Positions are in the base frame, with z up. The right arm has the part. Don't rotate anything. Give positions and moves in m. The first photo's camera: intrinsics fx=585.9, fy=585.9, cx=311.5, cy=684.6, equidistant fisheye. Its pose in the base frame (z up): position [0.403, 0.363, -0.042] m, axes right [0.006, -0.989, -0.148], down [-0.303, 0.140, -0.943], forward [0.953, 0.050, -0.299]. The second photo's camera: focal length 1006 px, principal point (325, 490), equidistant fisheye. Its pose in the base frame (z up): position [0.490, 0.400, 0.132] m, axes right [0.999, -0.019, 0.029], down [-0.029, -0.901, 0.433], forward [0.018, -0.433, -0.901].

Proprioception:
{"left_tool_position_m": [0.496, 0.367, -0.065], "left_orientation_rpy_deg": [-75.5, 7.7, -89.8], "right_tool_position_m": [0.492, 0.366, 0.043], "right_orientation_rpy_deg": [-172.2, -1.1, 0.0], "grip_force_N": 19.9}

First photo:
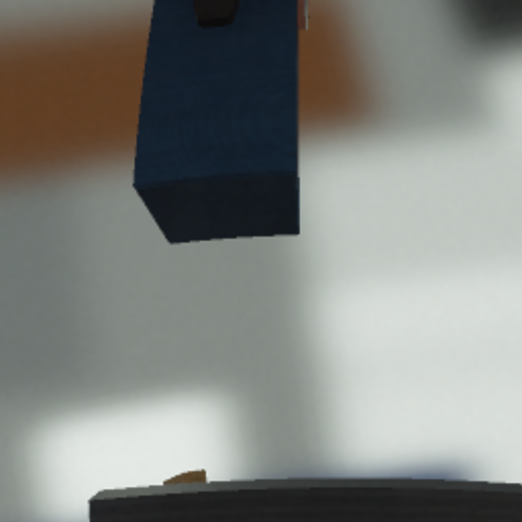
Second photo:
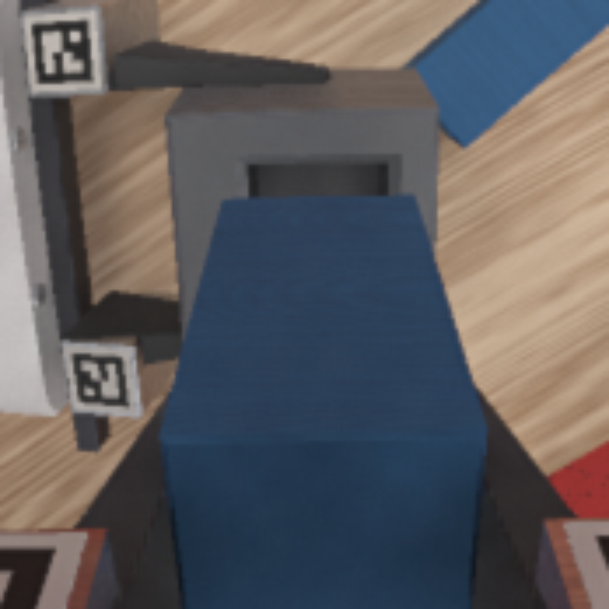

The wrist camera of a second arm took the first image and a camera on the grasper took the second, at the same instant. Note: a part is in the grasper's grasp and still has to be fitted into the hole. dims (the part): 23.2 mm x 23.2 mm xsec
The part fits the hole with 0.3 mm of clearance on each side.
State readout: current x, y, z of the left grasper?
[0.496, 0.367, -0.065]
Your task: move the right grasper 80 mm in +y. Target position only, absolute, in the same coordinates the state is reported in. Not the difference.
[0.492, 0.446, 0.043]
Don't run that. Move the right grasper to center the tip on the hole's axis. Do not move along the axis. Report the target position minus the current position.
[0.000, -0.009, -0.001]
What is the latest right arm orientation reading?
[-172.2, -1.1, 0.0]
